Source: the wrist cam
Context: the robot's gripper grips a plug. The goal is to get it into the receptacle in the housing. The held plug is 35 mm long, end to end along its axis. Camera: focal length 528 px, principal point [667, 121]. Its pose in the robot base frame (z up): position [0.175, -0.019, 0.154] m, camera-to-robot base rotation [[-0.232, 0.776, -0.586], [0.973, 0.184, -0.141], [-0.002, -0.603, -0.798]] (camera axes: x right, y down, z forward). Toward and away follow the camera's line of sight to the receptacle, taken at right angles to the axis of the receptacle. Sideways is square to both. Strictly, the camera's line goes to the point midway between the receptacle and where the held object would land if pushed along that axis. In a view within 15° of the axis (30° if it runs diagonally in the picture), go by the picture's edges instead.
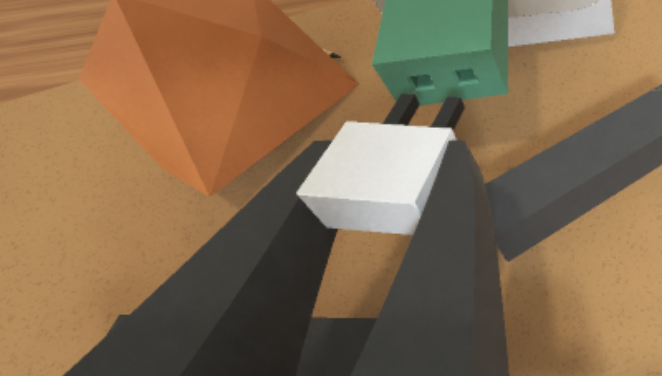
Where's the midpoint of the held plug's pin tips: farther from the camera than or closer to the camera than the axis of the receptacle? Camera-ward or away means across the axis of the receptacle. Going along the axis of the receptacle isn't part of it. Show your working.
Tip at [433, 100], receptacle at [443, 80]
Gap along the axis ≈ 12.5 mm
Pushed straight in, it lands at [437, 65]
Its miss has a component of 13.9 px closer to the camera
Scale that way ≈ 2.49 px/mm
Offset = 13.9 / 2.49 = 5.6 mm
Final answer: Closer

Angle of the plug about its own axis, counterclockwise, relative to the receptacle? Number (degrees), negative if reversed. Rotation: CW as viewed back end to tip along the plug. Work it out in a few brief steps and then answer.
Across its tip, its midline runs from [404, 98] to [462, 102]
Matched to the receptacle, that would run from [404, 98] to [462, 102]
So it's rolled about 0°
Final answer: 0

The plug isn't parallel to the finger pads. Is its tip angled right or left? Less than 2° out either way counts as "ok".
Right

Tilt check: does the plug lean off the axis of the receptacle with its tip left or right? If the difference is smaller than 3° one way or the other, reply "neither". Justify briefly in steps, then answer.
Tip at [433, 100]
30 mm back along its center line: [378, 197]
If it were straight, that would be at [421, 203]
The difference has a component of 44.3 px left
At about 5.09 px/mm, that's 44.3 / 5.09 = 8.7 mm
Its back end leans asin(8.7 / 30) = 17° that way, so its tip points right
Final answer: Right

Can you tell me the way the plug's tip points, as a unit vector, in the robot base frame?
[-0.99, -0.14, -0.10]

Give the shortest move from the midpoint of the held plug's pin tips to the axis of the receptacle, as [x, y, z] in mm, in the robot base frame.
[0.1, -0.2, -5.9]

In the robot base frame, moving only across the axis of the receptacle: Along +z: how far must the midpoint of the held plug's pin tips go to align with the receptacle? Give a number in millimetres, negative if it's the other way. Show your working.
Move right ≈ 2.0 mm, along [-0.37, 0.85, -0.38]
Move farther from the camera ≈ 5.6 mm, along [0.15, -0.35, -0.93]
z: 2.0 × -0.38 + 5.6 × -0.93 = -6.0 mm
Final answer: -6.0

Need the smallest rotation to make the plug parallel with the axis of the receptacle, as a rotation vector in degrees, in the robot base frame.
[-2, 5, 16]
